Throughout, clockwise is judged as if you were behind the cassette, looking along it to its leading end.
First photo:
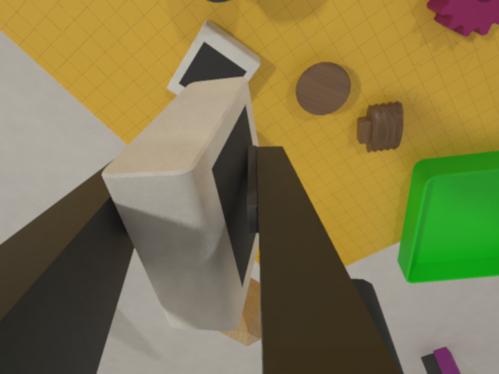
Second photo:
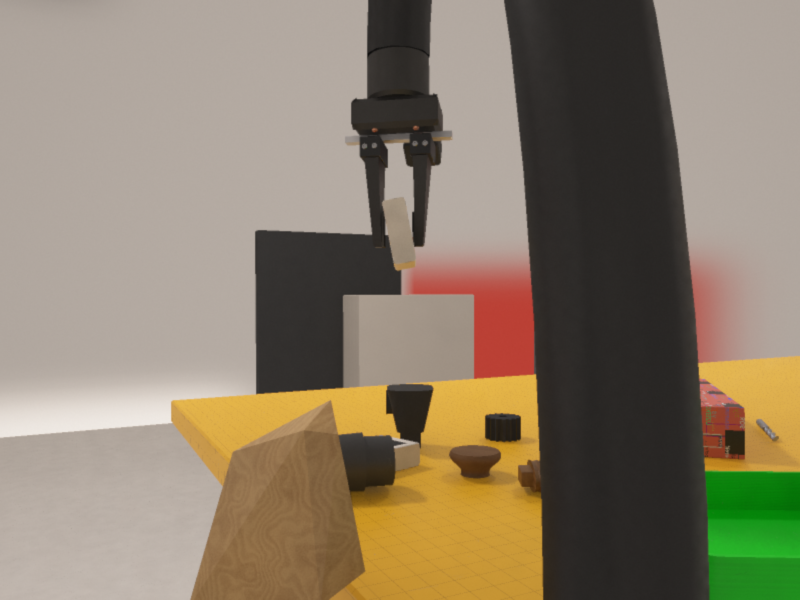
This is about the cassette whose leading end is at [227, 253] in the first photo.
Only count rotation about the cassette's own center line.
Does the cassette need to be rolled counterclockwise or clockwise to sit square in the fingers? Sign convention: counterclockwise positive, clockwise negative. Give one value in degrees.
+11
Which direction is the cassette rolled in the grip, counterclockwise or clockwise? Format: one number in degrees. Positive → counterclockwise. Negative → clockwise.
-11
